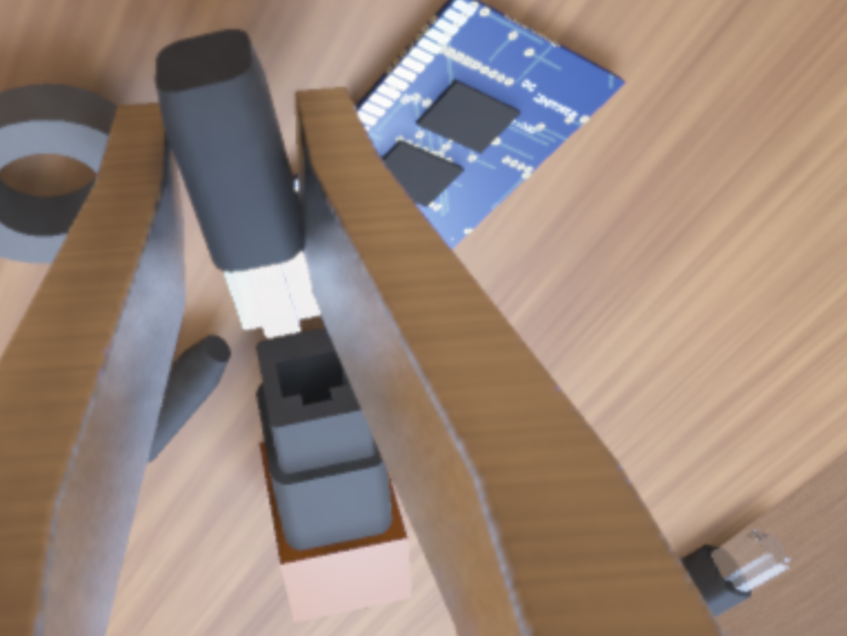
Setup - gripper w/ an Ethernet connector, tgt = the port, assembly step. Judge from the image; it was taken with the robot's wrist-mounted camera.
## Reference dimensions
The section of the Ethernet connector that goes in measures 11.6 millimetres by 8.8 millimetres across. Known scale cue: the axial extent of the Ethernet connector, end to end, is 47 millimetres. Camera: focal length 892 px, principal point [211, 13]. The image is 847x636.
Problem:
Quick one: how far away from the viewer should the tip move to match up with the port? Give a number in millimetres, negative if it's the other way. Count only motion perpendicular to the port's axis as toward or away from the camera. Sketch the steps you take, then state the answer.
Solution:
Tip at [280, 305], port at [311, 373]
Gap along the axis ≈ 33.4 mm
Pushed straight in, it lands at [301, 423]
Its miss has a component of 47.4 px toward the viewer
Scale that way ≈ 5.27 px/mm
Offset = 47.4 / 5.27 = 9.0 mm
Final answer: 9.0
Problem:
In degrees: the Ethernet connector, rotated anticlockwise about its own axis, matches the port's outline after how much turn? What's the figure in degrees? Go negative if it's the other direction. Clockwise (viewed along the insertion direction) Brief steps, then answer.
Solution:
Across its tip, its midline runs from [243, 313] to [317, 298]
Matched to the port, that would run from [243, 315] to [317, 296]
So it's rolled about 4° clockwise
Final answer: 4
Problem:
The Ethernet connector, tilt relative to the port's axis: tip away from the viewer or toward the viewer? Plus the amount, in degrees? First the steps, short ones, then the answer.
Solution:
Tip at [280, 305]
30 mm back along its center line: [233, 157]
If it were straight, that would be at [255, 167]
The difference has a component of 14.5 px away from the viewer
At about 5.34 px/mm, that's 14.5 / 5.34 = 2.7 mm
Its back end leans asin(2.7 / 30) = 5° that way, so its tip points toward the viewer
Final answer: toward, 5 degrees
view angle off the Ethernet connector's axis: 42 degrees
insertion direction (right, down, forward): [0.16, 0.80, 0.58]
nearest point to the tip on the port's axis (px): [292, 255]
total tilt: 7 degrees
